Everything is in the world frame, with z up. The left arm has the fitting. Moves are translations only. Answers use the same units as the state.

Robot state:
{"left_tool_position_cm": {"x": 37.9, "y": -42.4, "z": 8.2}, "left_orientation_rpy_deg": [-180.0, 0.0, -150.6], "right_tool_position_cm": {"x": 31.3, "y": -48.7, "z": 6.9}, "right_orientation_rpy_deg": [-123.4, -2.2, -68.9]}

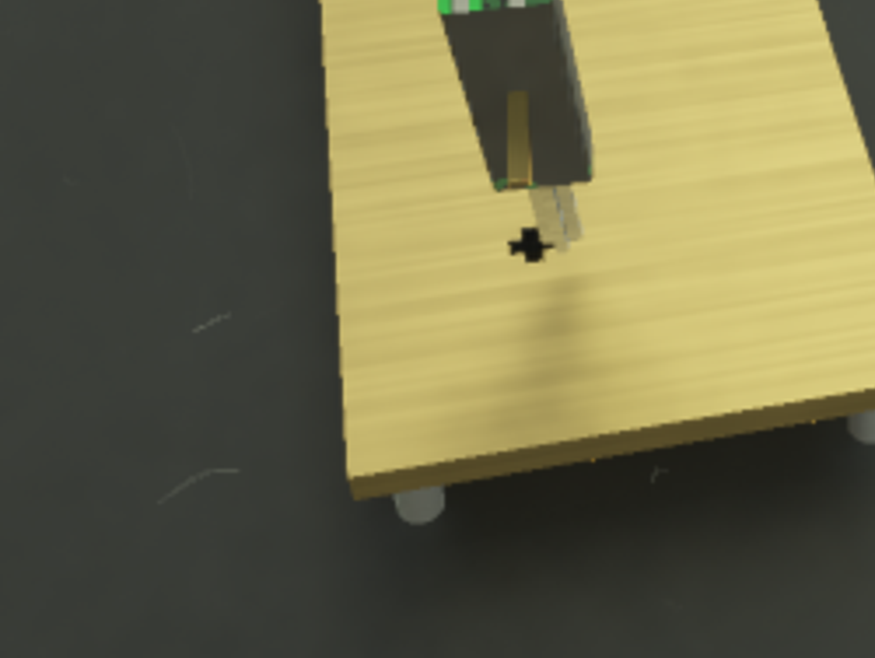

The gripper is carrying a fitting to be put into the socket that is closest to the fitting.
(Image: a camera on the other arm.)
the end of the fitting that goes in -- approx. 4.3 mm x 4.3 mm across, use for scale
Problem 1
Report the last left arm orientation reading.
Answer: [-180.0, 0.0, -150.6]
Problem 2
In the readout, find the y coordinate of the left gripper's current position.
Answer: -42.4
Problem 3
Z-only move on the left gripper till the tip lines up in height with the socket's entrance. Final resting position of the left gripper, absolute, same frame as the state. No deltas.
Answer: {"x": 37.9, "y": -42.4, "z": 7.7}
